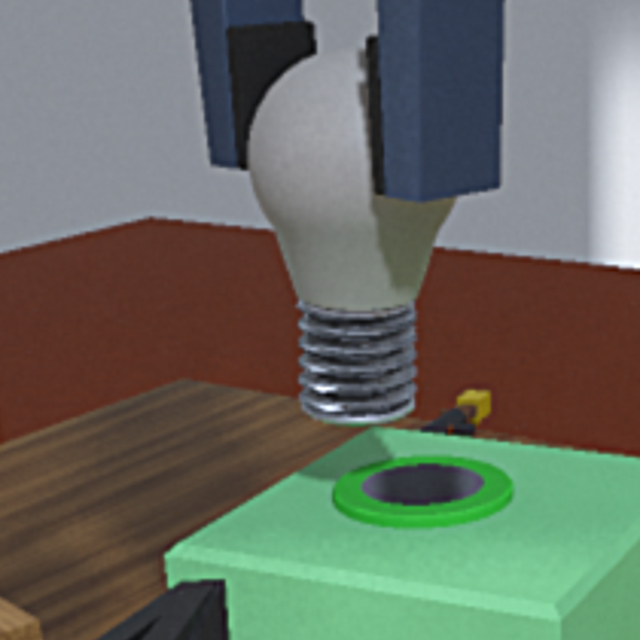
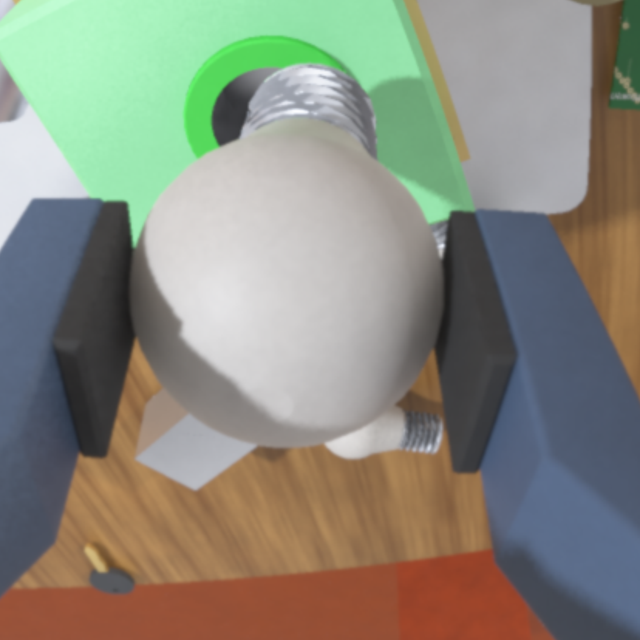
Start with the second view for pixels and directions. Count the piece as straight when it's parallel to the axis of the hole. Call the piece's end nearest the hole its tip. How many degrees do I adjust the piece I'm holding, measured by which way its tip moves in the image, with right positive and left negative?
-4.6°
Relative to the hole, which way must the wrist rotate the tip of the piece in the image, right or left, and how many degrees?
Left, 4.6 degrees
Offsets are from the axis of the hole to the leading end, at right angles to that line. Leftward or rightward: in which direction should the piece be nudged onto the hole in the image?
Leftward
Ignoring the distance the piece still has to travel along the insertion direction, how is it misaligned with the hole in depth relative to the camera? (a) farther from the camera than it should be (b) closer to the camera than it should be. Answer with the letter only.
b
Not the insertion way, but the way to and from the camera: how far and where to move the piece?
6.9 mm farther from the camera
